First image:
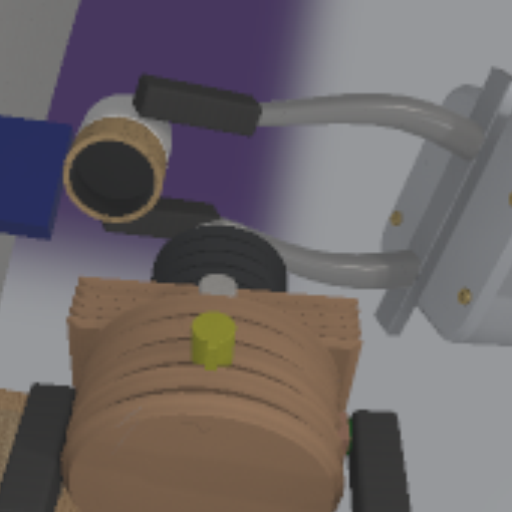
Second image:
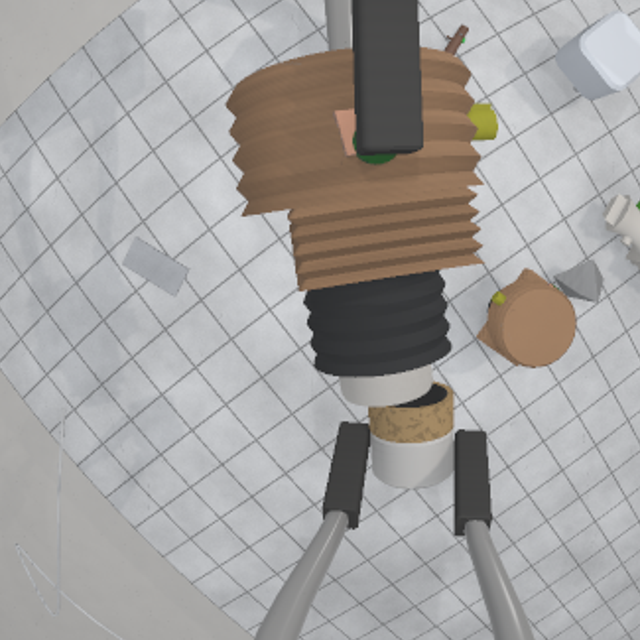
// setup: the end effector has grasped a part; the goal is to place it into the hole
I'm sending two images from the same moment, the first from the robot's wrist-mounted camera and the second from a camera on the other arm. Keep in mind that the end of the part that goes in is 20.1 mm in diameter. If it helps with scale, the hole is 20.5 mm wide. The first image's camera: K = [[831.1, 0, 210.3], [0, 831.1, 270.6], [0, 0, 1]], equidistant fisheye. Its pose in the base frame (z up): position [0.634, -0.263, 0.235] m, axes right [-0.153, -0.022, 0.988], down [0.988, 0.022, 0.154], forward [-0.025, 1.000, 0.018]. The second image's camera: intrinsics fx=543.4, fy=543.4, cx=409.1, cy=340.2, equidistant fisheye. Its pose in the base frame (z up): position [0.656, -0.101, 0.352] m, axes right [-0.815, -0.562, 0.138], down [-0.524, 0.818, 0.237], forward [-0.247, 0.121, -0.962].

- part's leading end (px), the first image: (221, 255)
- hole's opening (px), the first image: (112, 179)
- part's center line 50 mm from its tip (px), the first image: (206, 426)
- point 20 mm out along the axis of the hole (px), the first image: (97, 224)
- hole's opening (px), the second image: (410, 393)
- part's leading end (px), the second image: (387, 389)
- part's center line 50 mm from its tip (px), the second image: (356, 155)
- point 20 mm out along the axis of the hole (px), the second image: (407, 322)
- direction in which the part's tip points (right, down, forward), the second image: [0.12, 0.95, 0.27]
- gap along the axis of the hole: 12 mm
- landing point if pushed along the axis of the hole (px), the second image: (390, 439)
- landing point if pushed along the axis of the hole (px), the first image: (224, 227)

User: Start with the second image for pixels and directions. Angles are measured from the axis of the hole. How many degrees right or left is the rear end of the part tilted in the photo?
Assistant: 5° left.

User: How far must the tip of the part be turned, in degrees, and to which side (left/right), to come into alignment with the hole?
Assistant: 5 degrees, left

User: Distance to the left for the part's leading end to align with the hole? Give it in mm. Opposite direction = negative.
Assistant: -6

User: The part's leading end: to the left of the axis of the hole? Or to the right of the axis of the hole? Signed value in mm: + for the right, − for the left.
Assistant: -6

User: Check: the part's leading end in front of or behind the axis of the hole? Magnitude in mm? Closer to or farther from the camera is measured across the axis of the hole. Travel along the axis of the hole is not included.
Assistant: in front, 28 mm

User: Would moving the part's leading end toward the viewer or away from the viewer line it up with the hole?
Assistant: away

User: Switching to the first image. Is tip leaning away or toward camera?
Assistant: toward

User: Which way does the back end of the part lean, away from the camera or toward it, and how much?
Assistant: Away from the camera, 5 degrees.
